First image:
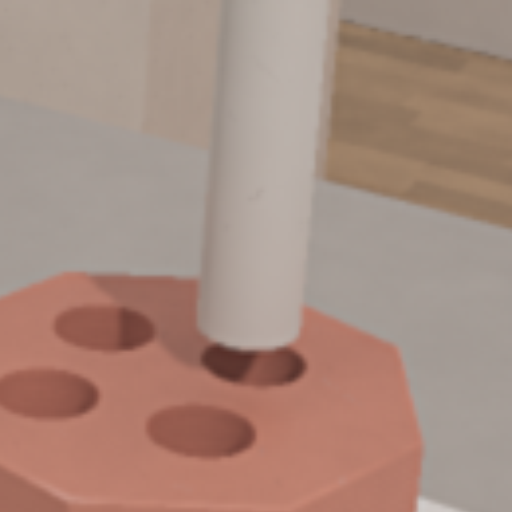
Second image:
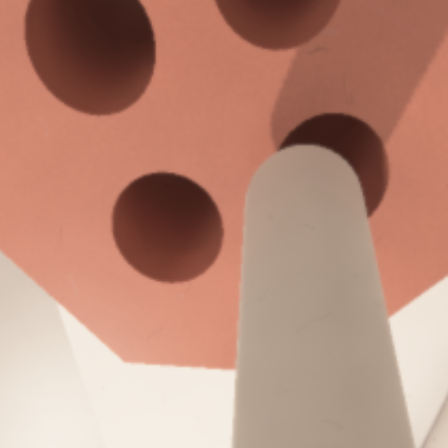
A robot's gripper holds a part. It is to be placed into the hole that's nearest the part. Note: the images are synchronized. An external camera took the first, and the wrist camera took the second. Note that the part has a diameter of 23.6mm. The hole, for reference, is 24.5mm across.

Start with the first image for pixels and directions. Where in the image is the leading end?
(247, 329)
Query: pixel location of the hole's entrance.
(253, 362)
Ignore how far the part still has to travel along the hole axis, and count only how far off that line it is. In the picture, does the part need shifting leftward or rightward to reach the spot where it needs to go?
It needs shifting rightward.
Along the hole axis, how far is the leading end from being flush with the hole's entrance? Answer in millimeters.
11 mm
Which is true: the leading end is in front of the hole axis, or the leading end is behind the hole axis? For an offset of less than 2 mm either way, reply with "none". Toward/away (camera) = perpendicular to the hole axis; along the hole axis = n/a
in front
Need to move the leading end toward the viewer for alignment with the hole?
no
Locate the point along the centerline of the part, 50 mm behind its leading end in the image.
(264, 126)
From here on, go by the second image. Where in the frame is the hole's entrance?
(330, 176)
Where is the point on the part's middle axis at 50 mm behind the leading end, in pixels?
(313, 332)
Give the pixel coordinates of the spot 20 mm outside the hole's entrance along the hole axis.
(336, 215)
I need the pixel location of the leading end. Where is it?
(303, 205)
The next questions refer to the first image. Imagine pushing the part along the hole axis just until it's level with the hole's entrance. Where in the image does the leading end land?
(244, 372)
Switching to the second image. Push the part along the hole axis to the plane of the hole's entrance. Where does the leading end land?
(302, 184)
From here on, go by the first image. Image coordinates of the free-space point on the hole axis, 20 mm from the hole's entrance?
(260, 283)
